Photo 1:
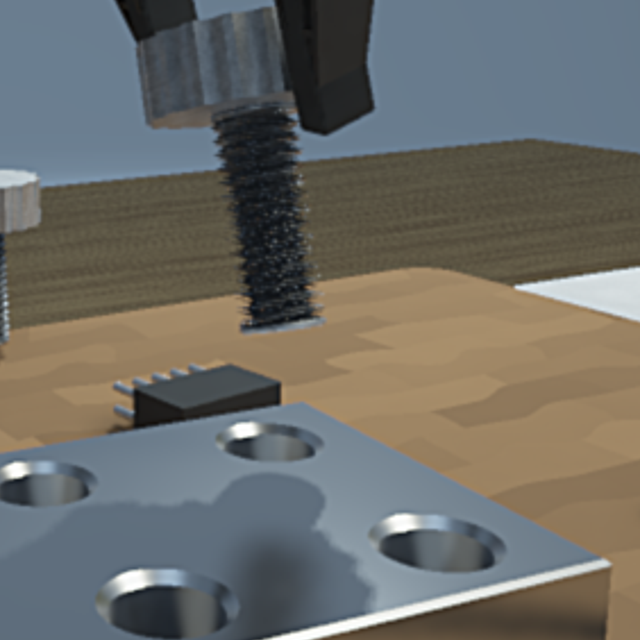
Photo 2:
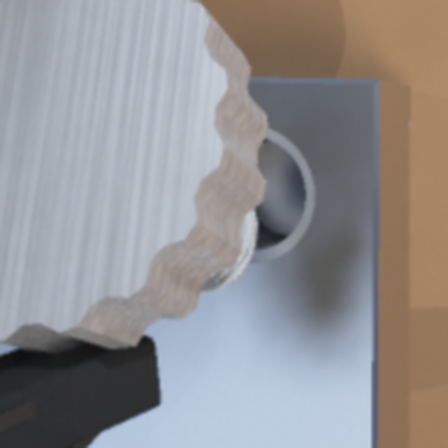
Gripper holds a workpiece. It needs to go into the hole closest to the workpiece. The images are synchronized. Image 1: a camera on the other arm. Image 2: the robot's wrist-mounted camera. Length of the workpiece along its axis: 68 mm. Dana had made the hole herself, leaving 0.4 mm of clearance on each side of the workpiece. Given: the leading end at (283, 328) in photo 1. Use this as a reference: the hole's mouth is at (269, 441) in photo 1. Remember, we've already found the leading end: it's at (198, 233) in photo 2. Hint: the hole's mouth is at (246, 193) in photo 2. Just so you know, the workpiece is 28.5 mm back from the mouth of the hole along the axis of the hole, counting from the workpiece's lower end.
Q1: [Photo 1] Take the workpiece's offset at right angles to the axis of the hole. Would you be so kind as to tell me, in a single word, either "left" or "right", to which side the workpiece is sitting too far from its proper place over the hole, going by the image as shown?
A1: right

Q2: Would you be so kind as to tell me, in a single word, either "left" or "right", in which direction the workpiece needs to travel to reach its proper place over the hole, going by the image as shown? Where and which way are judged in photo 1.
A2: left

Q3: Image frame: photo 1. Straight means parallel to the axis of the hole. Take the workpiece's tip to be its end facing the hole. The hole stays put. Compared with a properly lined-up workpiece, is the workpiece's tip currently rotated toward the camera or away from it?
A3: The tip is rotated 12.7° toward the camera.

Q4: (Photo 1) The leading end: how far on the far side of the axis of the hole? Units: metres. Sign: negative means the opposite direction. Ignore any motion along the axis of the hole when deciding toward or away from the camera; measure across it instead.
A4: -0.0039

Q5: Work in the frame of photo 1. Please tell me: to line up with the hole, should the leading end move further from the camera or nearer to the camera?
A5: Further

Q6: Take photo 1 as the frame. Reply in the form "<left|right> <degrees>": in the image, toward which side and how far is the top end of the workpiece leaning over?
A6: left 8.6

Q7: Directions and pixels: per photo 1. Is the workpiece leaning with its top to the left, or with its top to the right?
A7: Top to the left
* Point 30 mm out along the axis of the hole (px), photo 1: (270, 317)
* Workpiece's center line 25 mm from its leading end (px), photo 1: (267, 218)
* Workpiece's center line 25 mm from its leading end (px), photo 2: (147, 199)
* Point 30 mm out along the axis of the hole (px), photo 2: (196, 203)
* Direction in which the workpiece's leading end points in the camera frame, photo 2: [0.35, 0.37, 0.86]
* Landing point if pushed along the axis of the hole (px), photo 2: (247, 220)
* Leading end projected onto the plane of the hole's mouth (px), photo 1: (281, 448)
